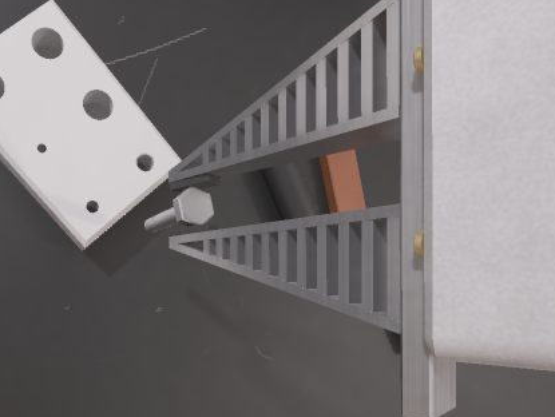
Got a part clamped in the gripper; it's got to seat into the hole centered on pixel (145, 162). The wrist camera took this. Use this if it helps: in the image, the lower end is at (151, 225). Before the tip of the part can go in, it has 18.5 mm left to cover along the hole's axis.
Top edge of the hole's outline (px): (145, 154)
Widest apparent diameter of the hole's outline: 18 px
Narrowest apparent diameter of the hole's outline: 16 px
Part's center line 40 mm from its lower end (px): (193, 207)
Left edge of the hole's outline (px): (137, 161)
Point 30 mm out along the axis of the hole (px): (162, 141)
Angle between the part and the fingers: 20 deg
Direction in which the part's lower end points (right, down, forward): [-0.40, 0.01, 0.92]
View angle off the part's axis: 21 deg
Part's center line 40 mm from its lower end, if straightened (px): (179, 208)
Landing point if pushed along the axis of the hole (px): (141, 231)
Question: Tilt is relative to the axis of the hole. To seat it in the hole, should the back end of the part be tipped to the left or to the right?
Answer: left
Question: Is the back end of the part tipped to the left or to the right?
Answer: right
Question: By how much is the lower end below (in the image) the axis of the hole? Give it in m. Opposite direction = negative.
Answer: 0.029
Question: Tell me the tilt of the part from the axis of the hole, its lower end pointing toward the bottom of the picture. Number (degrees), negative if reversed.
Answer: 1
